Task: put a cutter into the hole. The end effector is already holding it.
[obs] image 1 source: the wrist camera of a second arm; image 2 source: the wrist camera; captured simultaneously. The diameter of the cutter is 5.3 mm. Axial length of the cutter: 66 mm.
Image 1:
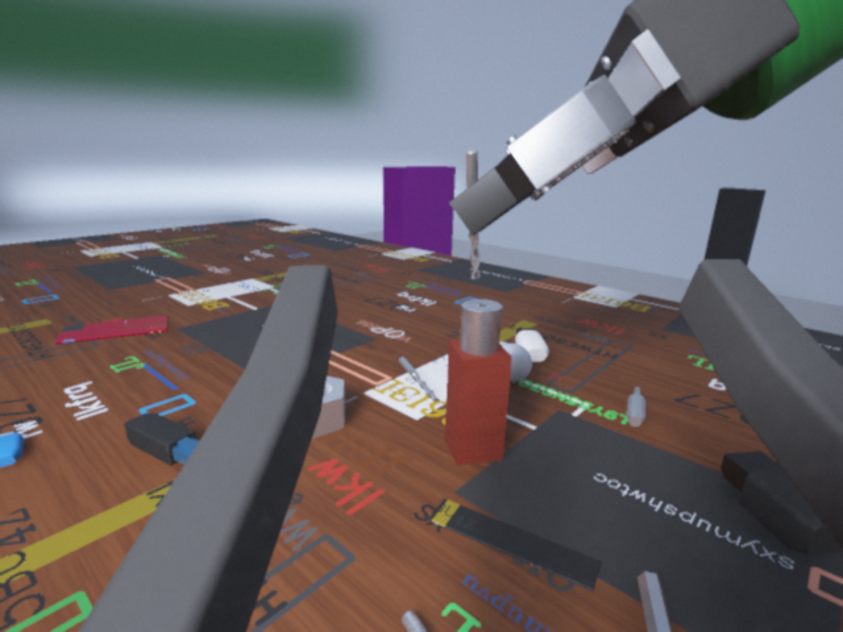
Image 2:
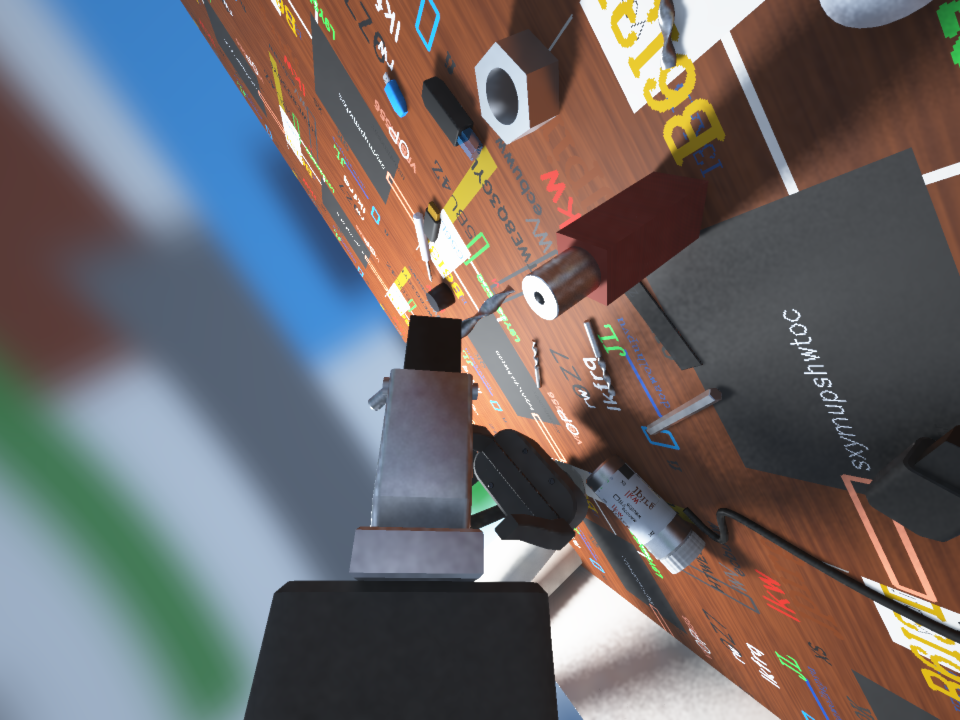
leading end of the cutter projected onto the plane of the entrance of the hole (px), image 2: [534, 273]
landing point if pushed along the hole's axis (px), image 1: [474, 298]
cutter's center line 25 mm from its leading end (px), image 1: [474, 234]
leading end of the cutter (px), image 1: [475, 277]
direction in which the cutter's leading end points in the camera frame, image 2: [0.77, -0.64, -0.05]
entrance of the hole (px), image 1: [482, 304]
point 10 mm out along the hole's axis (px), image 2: [519, 311]
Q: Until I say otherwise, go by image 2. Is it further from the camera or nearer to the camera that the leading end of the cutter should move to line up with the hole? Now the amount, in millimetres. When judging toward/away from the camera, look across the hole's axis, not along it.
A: 7 mm further
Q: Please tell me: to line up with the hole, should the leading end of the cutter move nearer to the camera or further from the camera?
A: further
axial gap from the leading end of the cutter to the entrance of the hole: 11 mm
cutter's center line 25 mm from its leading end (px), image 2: [457, 333]
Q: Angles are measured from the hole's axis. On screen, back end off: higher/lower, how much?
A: Lower, 6°
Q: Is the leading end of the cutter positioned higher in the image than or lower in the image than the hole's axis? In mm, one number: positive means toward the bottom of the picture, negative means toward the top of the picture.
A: -9
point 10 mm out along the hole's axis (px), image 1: [483, 285]
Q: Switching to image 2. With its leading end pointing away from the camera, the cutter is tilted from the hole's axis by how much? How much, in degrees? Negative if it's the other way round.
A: -20
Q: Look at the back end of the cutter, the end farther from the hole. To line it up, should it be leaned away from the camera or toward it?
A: Toward it
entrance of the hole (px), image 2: [539, 298]
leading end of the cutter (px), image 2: [511, 288]
